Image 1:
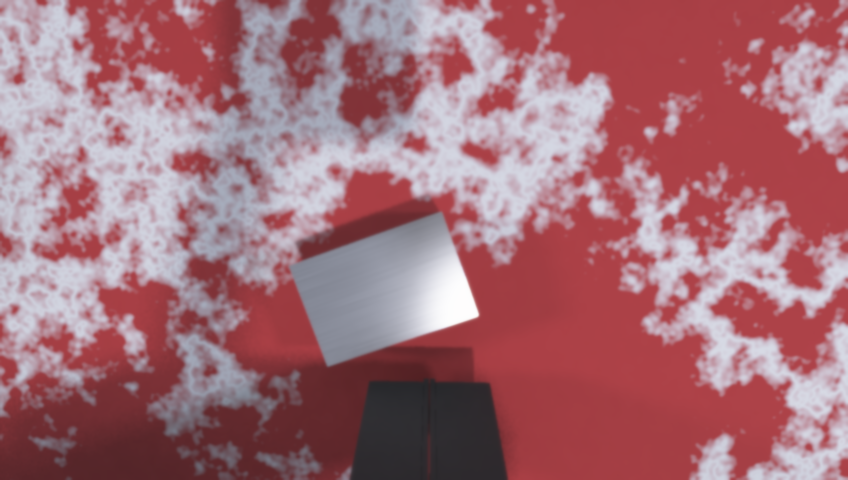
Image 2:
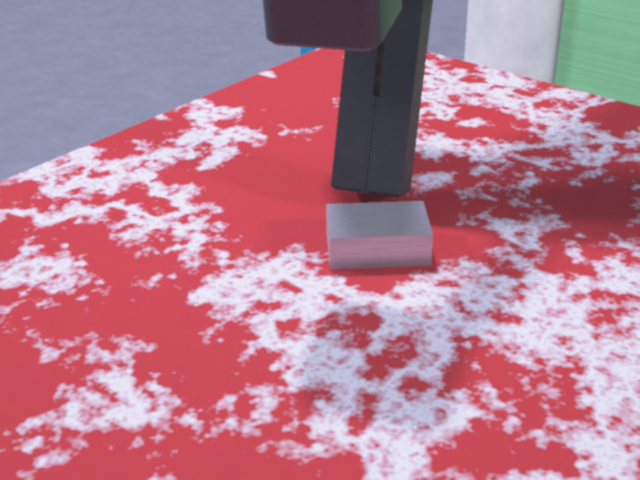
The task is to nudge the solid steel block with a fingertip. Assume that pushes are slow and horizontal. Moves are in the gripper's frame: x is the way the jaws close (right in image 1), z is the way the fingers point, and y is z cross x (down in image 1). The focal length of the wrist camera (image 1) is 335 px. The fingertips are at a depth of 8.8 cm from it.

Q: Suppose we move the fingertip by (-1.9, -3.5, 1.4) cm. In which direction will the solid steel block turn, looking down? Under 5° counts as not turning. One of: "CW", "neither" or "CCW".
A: CW
